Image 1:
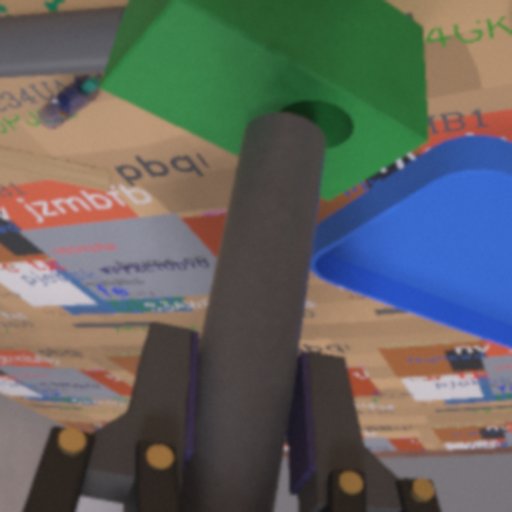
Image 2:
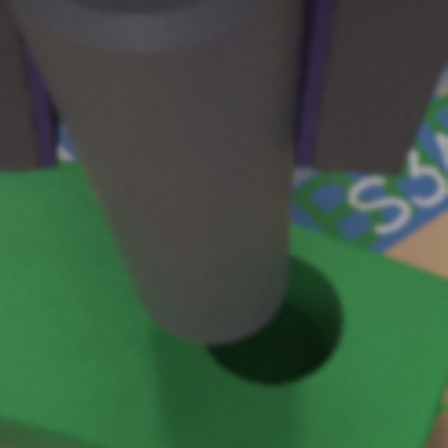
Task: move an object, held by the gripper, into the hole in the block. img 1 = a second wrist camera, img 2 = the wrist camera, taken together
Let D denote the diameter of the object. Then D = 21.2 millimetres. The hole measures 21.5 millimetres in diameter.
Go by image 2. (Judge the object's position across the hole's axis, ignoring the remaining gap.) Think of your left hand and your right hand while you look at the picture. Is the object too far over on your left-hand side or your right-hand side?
It's too far over on the left-hand side.
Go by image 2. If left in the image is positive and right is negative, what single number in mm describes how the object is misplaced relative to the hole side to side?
+8.6 mm
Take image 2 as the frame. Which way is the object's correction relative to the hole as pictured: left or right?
Right
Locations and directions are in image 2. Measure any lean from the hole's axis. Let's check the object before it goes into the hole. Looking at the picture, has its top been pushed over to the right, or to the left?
Left
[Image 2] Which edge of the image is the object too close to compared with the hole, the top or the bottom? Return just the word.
top
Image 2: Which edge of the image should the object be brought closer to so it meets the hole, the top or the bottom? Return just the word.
bottom
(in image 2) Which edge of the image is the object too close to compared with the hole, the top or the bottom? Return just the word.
top
